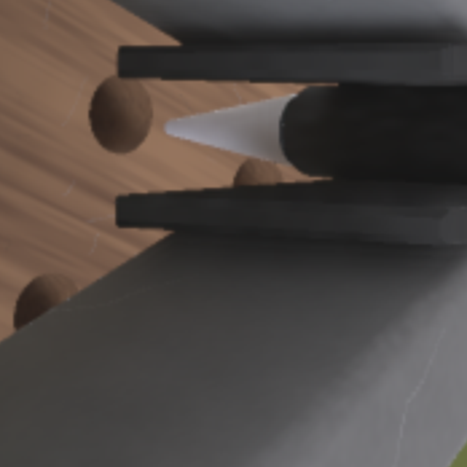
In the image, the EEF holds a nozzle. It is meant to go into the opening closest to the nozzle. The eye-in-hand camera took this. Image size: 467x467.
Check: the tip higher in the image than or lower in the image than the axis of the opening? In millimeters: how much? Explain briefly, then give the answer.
Tip at (170, 127), opening at (121, 114)
Gap along the axis ≈ 6.7 mm
Pushed straight in, it lands at (115, 126)
Its miss has a component of 12.2 px toward the bottom of the picture
Scale that way ≈ 11.95 px/mm
Offset = 12.2 / 11.95 = 1.0 mm
Answer: Lower, 1.0 mm

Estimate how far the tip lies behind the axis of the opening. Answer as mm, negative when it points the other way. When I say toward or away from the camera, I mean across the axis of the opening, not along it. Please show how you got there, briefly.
Tip at (170, 127), opening at (121, 114)
Gap along the axis ≈ 6.7 mm
Pushed straight in, it lands at (115, 126)
Its miss has a component of 5.3 px toward the viewer
Scale that way ≈ 9.46 px/mm
Offset = 5.3 / 9.46 = 0.6 mm
Answer: -0.6

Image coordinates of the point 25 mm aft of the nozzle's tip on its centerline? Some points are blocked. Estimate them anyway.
(408, 133)

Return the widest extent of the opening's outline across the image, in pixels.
80 px

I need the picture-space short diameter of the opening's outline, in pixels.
63 px

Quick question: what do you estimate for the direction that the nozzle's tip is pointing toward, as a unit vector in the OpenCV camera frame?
[-0.81, -0.01, 0.59]

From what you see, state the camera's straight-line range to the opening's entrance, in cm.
13.4 cm

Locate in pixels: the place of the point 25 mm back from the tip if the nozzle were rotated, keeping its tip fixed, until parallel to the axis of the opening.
(408, 133)

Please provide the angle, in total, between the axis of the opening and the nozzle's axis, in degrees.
0°
